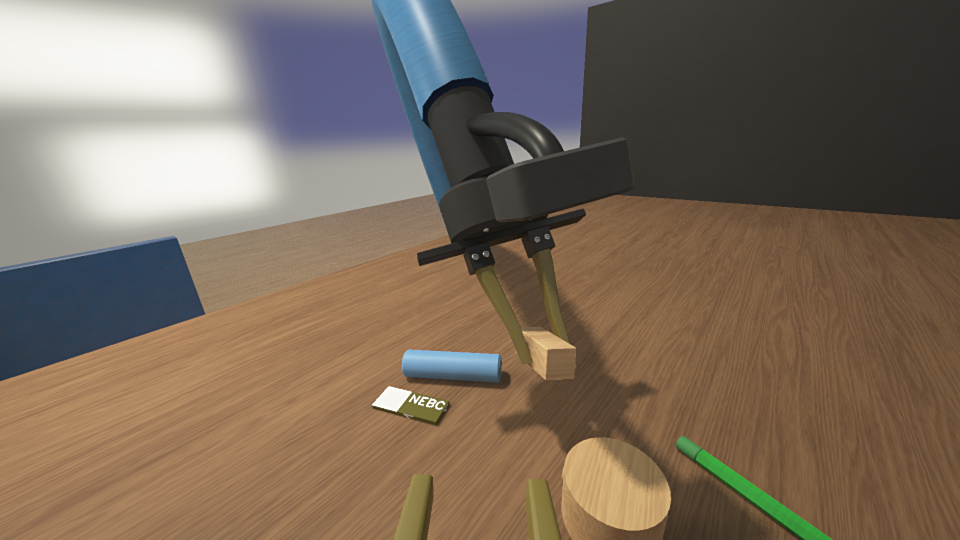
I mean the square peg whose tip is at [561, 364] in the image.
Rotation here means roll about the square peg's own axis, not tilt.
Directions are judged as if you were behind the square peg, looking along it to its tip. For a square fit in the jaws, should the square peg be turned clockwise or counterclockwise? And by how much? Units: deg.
17.1° clockwise
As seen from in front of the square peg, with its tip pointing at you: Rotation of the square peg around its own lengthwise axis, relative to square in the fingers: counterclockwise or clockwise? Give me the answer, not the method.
Clockwise
